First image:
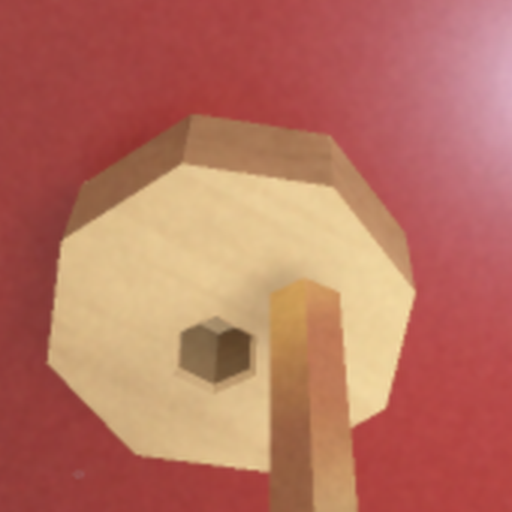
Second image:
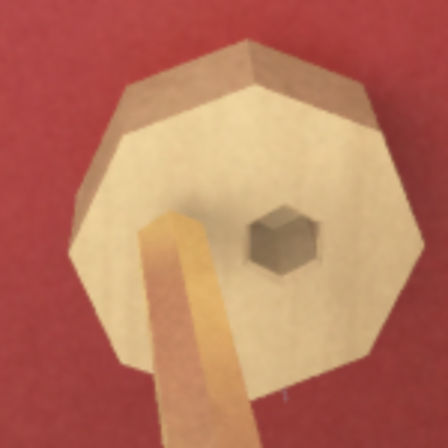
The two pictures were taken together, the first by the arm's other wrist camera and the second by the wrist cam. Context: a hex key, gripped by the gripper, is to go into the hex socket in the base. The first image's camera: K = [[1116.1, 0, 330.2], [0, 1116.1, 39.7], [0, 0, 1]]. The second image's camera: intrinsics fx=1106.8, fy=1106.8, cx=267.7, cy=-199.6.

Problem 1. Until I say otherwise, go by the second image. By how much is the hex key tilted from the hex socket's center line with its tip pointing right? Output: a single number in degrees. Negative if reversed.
-6

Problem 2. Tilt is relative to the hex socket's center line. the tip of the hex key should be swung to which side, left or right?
right

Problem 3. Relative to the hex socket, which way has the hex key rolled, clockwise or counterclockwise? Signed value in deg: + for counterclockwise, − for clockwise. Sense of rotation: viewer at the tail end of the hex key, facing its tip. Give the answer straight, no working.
3

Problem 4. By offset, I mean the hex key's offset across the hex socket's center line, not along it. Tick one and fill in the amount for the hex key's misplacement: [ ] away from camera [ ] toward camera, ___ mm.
Toward camera, 5 mm

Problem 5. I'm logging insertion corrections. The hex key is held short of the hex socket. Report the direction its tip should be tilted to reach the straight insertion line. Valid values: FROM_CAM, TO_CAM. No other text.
TO_CAM

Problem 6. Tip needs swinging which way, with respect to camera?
Toward the camera.

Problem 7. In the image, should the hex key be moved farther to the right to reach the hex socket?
Yes
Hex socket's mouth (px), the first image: [214, 354]
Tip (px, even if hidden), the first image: [304, 305]
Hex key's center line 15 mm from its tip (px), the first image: [308, 409]
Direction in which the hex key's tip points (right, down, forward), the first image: [-0.05, -0.48, 0.87]
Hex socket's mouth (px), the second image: [283, 245]
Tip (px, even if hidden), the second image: [170, 242]
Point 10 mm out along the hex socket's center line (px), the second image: [293, 298]
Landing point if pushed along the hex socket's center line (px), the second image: [170, 221]
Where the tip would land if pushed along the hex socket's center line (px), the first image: [304, 283]
